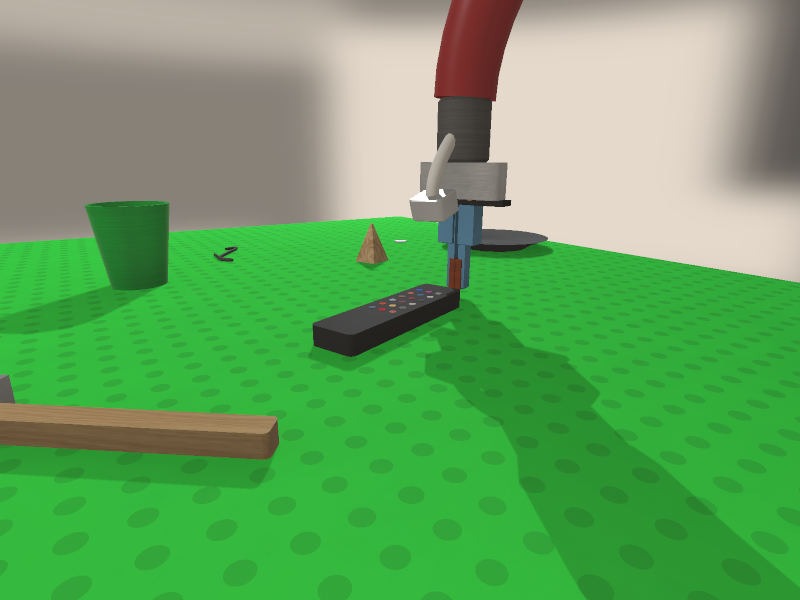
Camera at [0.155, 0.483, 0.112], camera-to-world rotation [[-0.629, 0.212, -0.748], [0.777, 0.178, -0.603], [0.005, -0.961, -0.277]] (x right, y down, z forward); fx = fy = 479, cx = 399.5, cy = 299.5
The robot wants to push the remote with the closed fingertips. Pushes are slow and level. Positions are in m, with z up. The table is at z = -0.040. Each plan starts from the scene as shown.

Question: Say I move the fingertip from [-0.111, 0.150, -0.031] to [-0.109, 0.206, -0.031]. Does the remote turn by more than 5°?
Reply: Yes

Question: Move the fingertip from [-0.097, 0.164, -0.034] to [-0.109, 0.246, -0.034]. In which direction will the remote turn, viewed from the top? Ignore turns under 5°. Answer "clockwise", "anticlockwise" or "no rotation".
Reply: anticlockwise

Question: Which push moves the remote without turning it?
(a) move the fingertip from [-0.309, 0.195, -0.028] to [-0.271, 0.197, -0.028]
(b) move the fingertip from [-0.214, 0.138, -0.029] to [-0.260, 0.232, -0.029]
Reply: (a)
